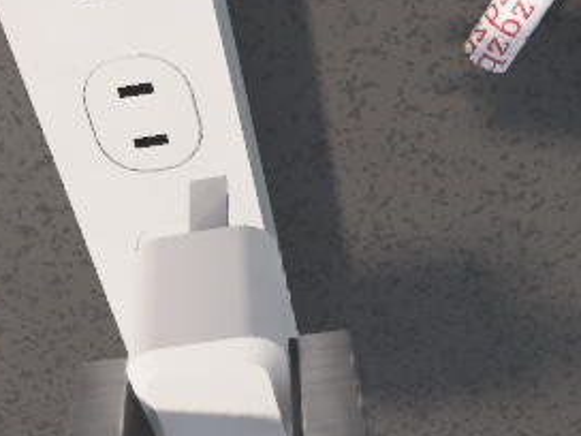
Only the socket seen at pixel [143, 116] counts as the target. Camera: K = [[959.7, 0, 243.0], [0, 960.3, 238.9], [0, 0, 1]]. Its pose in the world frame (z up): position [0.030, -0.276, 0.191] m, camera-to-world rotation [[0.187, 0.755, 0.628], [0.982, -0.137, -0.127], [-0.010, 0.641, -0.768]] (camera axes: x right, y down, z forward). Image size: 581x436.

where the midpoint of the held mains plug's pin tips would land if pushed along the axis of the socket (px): [221, 94]
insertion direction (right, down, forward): [0.01, -0.64, 0.77]
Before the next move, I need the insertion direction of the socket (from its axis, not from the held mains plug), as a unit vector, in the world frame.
[0.00, 0.00, -1.00]
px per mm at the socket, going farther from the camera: 4.1
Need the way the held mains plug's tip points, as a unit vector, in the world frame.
[-0.12, -0.02, -0.99]
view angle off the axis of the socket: 33.1°
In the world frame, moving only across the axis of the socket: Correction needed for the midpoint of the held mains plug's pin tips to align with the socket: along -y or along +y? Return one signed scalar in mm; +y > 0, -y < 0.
-17
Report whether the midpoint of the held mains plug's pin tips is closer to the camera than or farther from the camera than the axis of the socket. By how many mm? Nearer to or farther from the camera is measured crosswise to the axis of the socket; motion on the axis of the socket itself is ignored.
8 mm closer
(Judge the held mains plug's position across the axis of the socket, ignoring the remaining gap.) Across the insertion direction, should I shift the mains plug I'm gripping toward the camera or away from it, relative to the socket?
I should shift it away from the camera.
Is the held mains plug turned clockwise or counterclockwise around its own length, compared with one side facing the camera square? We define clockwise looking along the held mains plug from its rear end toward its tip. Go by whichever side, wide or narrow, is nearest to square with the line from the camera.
counterclockwise
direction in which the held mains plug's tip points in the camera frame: [-0.04, -0.72, 0.69]
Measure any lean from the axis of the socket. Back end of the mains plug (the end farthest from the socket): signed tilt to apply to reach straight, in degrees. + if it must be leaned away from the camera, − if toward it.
-6.1°
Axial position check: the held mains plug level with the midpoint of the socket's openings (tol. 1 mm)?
no
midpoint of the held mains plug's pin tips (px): [216, 205]
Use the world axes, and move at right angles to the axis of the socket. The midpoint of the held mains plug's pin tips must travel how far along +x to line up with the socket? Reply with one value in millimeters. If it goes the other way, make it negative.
2
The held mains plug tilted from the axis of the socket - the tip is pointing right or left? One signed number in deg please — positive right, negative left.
-3.4
